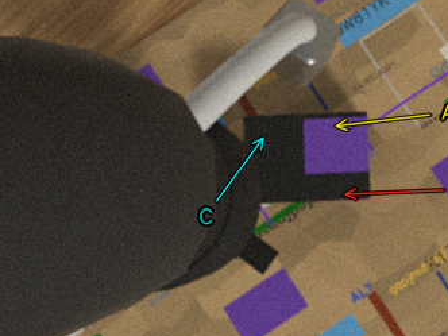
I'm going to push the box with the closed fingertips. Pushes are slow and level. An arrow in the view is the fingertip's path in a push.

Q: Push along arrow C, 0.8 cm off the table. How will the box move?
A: It slides, and turns clockwise by about 20° (seen from above).
